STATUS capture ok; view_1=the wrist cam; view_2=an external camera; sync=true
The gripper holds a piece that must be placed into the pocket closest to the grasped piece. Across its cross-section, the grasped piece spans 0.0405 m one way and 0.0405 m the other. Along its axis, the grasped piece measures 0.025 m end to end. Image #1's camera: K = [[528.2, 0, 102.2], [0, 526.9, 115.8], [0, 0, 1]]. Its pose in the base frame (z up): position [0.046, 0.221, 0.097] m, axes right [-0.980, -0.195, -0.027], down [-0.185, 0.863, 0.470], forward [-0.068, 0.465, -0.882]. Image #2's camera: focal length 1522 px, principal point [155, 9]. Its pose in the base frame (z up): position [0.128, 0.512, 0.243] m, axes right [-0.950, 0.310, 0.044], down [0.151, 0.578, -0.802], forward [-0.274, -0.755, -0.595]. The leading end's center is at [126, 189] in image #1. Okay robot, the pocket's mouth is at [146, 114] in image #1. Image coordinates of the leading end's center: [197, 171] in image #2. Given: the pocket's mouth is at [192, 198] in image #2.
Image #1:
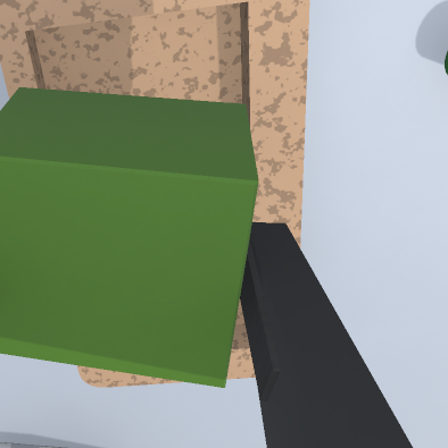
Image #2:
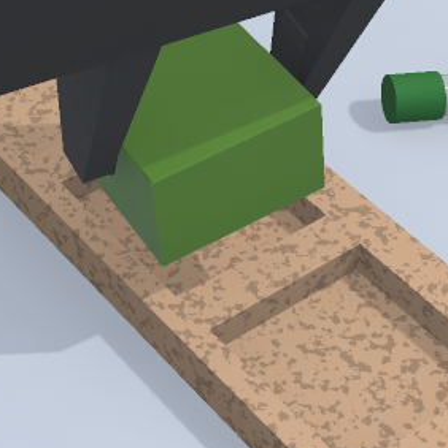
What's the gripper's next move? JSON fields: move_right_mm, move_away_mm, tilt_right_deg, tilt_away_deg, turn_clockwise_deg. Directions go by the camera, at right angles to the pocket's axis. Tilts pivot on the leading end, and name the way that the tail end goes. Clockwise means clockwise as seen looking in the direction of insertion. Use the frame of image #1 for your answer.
{"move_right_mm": 4.9, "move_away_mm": -7.3, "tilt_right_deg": 8, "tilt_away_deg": 3, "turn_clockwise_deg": -8}

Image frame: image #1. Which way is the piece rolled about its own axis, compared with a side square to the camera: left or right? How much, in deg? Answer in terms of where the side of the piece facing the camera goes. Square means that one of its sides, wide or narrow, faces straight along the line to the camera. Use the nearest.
10° left
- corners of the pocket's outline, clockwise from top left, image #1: [24, 31], [248, 1], [251, 187], [63, 206]
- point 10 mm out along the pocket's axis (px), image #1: [148, 138]
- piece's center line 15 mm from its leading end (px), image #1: [114, 237]
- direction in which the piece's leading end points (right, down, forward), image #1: [0.17, -0.43, 0.89]
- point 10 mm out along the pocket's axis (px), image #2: [195, 167]
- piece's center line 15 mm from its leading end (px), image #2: [191, 122]
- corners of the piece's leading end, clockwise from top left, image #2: [78, 156], [227, 88], [322, 188], [163, 266]
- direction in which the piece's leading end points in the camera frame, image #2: [0.10, 0.77, 0.63]
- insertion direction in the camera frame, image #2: [-0.04, 0.80, 0.60]
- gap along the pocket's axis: 16.7 mm
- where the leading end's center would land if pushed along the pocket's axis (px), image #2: [193, 225]
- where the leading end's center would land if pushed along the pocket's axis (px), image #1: [125, 144]

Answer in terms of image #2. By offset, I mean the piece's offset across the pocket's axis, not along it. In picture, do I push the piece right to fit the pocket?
No

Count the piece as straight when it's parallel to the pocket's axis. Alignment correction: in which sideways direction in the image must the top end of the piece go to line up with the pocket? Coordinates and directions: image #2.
Right

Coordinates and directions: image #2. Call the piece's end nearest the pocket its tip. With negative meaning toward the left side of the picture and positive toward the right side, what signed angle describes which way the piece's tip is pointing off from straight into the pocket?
+8°
